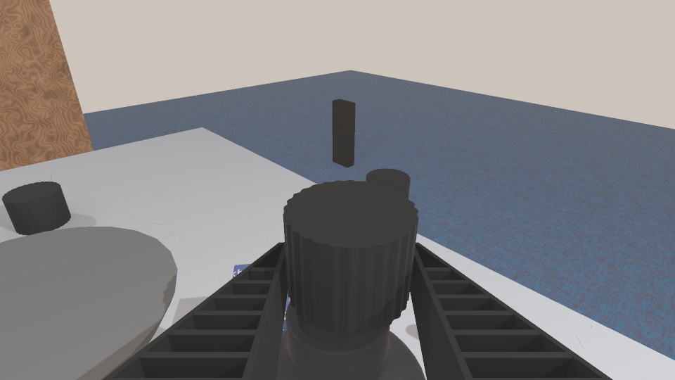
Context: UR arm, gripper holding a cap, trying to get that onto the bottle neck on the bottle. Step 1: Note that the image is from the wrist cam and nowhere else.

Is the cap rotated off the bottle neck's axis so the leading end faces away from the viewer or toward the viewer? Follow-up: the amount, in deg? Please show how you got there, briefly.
If it were straight, the cap would be seen about 49° from end-on
It's seen about 49° from end-on
Its tail end leans 49 - 49 = 0°
=> 0 degrees
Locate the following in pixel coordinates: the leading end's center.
(348, 287)
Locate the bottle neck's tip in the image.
(338, 310)
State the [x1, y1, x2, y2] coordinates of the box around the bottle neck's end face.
[288, 278, 388, 351]
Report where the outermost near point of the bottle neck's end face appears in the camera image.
(337, 351)
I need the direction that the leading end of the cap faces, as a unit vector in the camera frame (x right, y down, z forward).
[-0.01, 0.89, 0.45]
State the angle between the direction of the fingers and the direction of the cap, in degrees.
90
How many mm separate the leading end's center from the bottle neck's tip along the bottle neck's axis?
10.3 mm
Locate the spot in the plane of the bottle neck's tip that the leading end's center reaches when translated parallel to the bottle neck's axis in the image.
(347, 310)
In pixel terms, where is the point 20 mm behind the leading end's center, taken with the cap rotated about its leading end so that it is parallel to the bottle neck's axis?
(349, 239)
